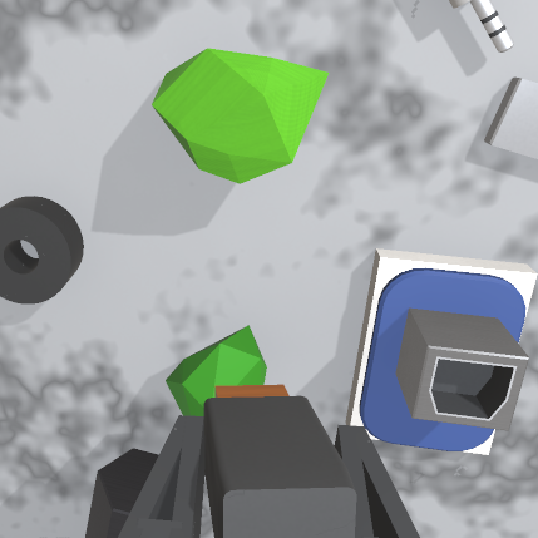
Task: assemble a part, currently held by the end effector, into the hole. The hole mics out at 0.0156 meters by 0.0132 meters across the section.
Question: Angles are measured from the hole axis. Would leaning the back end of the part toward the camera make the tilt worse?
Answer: Yes

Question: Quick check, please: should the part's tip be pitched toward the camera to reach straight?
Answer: Yes

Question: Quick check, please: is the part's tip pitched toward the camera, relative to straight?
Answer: No

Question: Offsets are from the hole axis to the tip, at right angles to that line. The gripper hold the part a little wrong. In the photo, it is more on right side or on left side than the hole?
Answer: Left side

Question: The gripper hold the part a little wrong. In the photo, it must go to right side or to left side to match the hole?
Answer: Right side

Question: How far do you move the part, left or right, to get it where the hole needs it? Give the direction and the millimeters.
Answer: 48 mm right

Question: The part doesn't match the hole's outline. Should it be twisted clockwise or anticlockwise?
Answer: clockwise

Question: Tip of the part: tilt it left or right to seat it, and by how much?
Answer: Right by 12°
